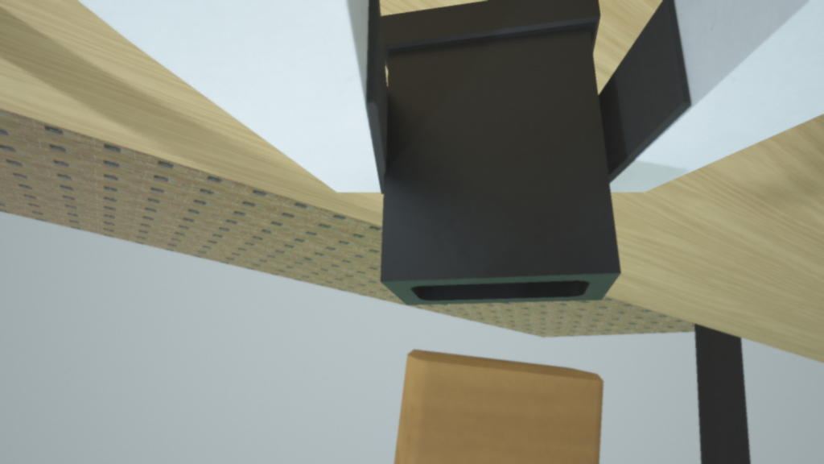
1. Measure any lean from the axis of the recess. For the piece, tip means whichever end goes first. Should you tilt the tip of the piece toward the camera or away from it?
away

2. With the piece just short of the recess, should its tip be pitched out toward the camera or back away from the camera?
Back away from the camera

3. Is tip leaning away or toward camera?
toward

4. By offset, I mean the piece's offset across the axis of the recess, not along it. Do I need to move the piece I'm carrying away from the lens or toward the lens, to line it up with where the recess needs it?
I need to move it away from the lens.

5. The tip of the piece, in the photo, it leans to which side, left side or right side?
right
